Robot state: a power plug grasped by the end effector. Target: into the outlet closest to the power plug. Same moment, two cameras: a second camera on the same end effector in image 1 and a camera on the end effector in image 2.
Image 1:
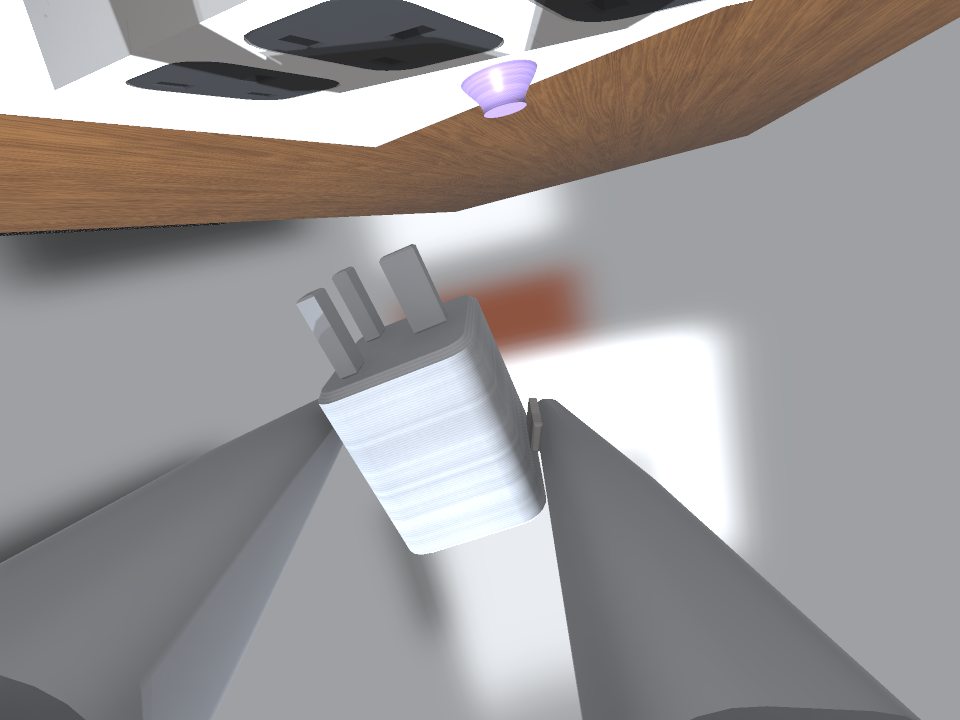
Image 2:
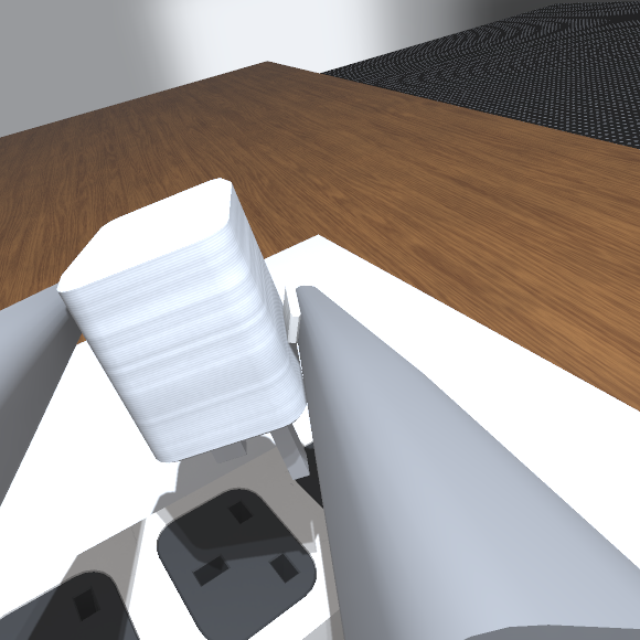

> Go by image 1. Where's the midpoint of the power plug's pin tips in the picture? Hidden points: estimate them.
(365, 264)

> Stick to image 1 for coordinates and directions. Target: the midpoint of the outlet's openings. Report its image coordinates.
(382, 43)

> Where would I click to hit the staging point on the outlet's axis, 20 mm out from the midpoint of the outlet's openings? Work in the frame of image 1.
(396, 160)

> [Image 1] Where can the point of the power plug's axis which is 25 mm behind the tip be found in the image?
(415, 362)

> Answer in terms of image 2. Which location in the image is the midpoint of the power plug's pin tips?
(260, 446)

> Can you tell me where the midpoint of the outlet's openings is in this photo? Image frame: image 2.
(233, 554)

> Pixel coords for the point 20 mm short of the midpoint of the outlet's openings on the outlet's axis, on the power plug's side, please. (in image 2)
(229, 502)

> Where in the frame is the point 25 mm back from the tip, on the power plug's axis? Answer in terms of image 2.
(221, 367)

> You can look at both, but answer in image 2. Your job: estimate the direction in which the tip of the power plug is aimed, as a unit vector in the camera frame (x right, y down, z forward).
[0.38, 0.87, 0.32]

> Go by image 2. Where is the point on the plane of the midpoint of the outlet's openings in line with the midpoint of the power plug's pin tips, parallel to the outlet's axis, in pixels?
(265, 558)

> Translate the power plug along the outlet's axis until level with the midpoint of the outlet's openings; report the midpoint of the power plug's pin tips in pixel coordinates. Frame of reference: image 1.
(332, 44)

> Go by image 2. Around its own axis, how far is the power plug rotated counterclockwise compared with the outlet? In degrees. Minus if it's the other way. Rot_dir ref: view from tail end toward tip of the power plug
-33

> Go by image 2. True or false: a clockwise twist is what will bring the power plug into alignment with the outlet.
False

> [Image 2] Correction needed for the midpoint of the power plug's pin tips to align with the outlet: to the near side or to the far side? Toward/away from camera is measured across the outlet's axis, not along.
far side

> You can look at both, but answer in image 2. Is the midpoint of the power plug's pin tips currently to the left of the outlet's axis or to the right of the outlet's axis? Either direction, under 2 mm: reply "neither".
right

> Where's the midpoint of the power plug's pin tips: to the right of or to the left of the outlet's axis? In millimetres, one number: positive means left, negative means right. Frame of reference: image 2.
-9

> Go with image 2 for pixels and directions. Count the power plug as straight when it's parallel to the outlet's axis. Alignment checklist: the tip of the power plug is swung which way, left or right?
right

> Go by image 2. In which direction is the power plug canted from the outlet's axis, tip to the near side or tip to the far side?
near side

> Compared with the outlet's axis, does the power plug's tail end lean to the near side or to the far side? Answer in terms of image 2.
far side

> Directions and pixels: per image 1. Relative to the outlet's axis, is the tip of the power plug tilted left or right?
left
